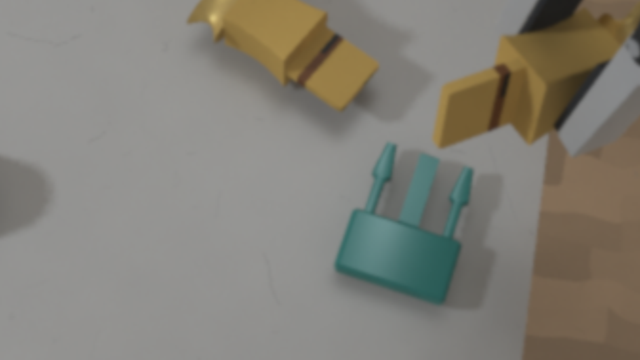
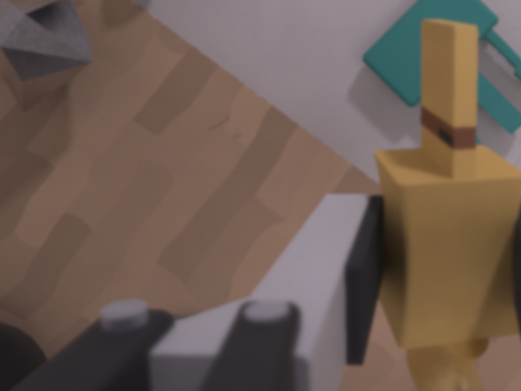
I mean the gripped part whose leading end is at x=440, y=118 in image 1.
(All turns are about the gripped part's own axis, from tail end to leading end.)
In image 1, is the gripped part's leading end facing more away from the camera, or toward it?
toward
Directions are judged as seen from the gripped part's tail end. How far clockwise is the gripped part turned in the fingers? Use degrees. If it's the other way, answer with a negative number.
16
